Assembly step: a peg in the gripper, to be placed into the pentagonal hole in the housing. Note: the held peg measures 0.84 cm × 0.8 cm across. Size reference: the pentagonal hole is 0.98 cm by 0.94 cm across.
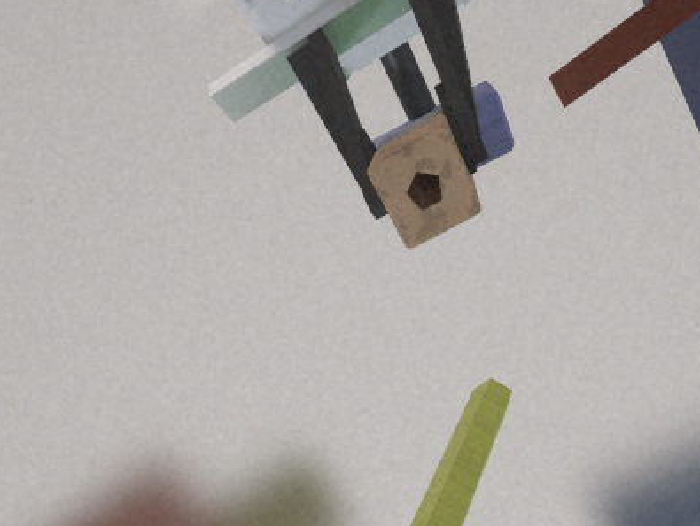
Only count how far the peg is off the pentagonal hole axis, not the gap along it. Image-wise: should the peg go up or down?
Up
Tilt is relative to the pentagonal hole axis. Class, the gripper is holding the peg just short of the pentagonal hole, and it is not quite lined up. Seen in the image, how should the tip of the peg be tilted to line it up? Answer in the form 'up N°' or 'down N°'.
down 8°
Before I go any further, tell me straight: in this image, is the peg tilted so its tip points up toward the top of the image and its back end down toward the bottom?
Yes
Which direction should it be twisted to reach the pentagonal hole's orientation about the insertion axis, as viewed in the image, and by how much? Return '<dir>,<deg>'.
counterclockwise,19
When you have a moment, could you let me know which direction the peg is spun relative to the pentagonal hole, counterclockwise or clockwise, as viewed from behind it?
Clockwise
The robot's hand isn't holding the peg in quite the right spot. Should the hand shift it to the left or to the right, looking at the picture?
It should shift it to the left.
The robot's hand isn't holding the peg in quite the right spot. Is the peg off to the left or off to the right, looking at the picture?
It's off to the right.
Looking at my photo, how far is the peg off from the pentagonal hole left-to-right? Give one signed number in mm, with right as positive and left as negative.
+15 mm
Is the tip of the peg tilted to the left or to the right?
The tip is tilted to the right.
